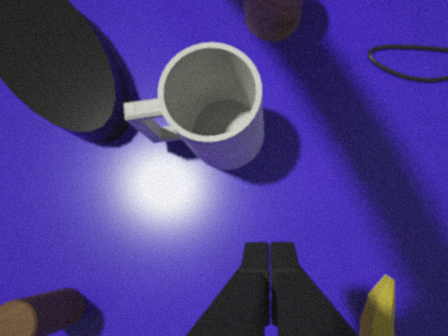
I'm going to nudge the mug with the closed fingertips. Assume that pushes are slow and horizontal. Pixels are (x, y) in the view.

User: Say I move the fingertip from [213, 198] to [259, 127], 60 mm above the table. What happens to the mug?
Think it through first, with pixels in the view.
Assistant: In the view, it goes mostly up.
The center of mass is at [212, 119]. Projected to the push's height, it's at [209, 112].
The push's line passes right of the center of mass.
Pushing up, right of the center of mass, turns it counterclockwise.
Answer: It slides, and turns counterclockwise by about 30° (seen from above).
